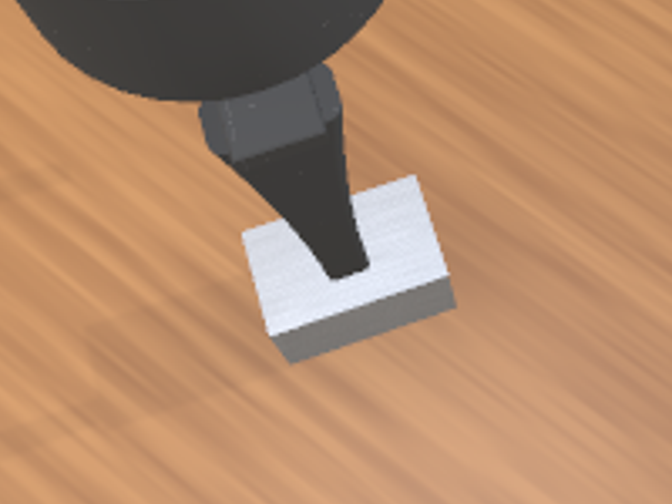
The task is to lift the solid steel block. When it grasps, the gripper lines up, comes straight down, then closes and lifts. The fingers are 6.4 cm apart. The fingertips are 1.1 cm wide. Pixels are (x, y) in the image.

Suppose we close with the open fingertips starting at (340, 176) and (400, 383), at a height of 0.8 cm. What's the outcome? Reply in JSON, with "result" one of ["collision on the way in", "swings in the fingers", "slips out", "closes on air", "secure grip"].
{"result": "secure grip"}
